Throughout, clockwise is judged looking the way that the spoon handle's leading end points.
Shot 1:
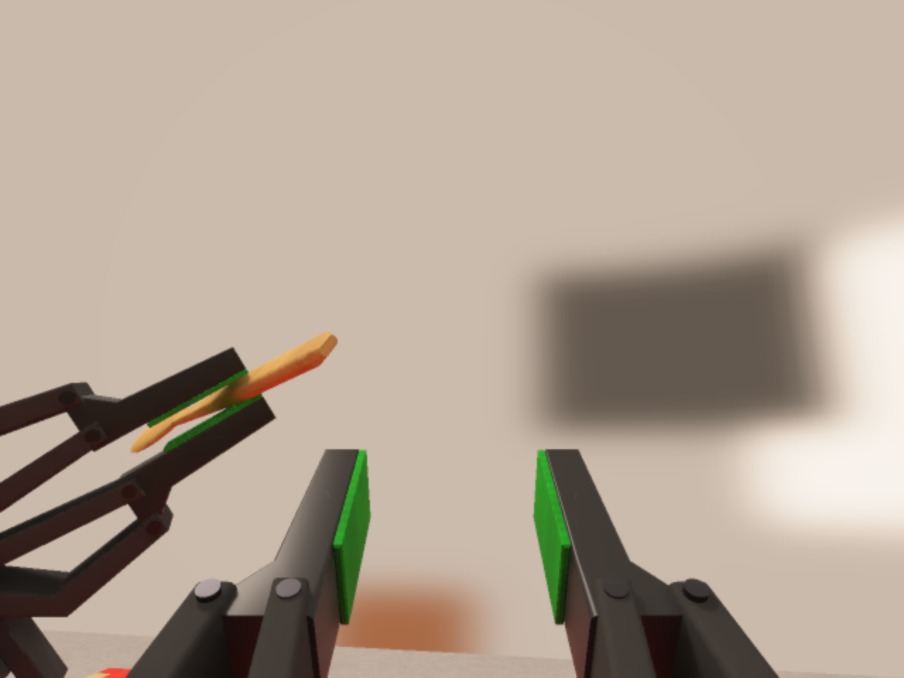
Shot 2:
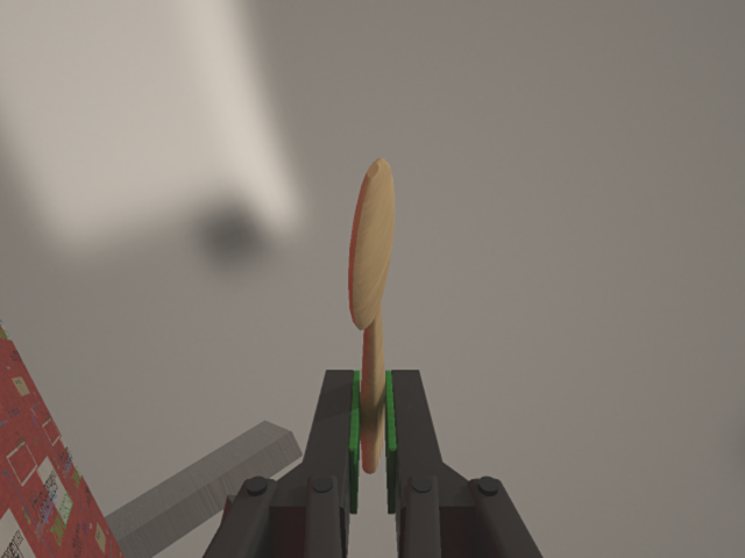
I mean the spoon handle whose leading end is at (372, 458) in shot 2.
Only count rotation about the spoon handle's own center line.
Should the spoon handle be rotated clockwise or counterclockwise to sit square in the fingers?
counterclockwise
